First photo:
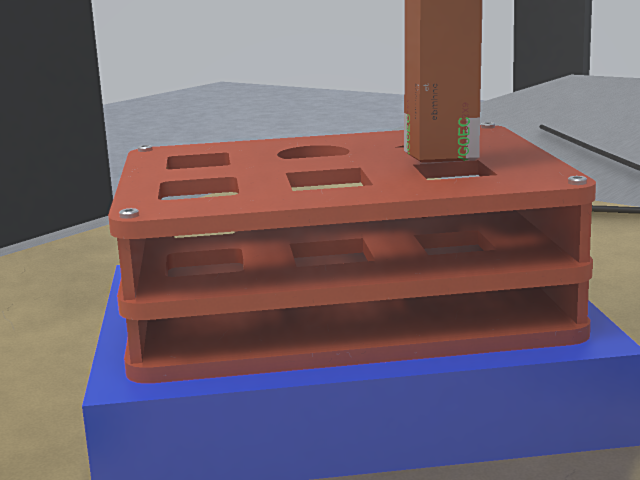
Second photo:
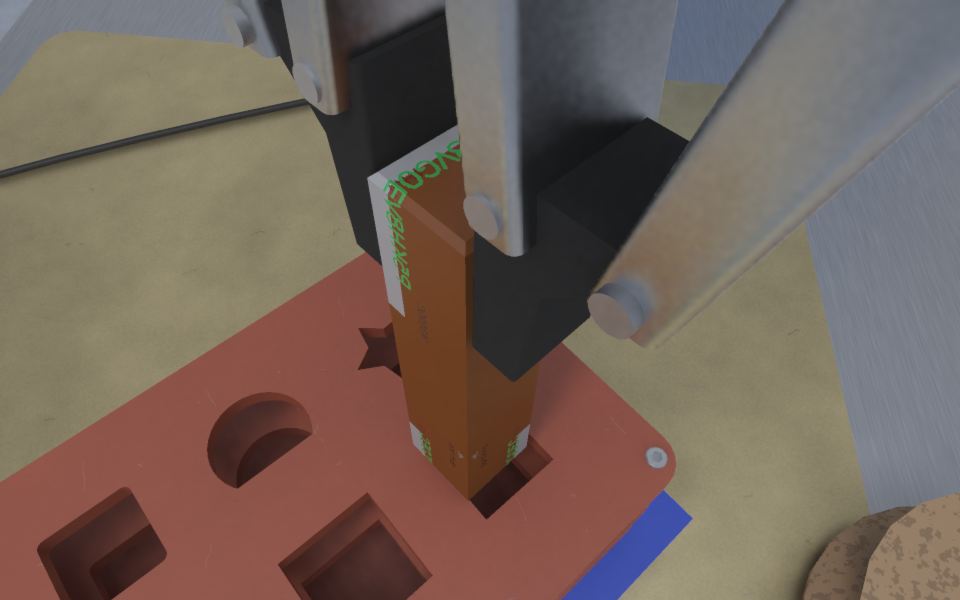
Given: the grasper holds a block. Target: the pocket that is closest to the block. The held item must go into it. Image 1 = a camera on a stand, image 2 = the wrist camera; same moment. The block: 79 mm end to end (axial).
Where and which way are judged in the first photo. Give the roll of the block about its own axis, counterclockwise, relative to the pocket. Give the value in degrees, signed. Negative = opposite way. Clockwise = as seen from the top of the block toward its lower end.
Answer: +2
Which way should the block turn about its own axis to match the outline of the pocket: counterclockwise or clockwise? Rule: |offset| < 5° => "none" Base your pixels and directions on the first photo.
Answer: none
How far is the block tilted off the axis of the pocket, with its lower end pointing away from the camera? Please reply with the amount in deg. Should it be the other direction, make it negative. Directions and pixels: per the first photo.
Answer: -3
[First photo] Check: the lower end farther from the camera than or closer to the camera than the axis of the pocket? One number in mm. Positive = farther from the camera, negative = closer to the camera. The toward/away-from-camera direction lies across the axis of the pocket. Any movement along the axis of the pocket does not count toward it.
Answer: +2.6
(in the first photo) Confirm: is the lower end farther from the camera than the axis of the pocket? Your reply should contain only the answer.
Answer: Yes
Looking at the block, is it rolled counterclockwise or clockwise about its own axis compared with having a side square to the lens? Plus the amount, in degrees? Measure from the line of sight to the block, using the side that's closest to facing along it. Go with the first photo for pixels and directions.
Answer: Counterclockwise, 16°
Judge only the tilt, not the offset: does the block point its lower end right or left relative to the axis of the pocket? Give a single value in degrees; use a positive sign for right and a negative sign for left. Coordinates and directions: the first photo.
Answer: -1
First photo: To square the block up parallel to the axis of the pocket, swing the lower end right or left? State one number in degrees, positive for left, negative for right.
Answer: -1
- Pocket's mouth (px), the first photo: (453, 169)
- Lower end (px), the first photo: (440, 157)
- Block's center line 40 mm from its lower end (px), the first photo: (442, 15)
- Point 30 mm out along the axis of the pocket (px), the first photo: (453, 64)
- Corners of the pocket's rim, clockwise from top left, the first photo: (412, 164), (478, 160), (498, 175), (427, 180)
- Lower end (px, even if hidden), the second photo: (469, 447)
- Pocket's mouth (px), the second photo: (490, 454)
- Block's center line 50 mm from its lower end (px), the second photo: (469, 314)
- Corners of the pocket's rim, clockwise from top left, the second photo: (426, 450), (493, 396), (553, 459), (486, 519)
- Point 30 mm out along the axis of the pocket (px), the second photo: (495, 398)
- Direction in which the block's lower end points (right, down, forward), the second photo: [-0.01, 0.60, 0.80]
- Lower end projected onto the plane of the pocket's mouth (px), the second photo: (469, 452)
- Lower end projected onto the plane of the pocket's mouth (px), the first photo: (440, 167)
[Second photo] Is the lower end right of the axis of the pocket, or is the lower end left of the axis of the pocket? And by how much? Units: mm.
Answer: Left, 4.6 mm
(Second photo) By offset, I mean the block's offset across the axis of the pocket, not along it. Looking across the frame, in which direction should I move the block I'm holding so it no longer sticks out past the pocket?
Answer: To the right.
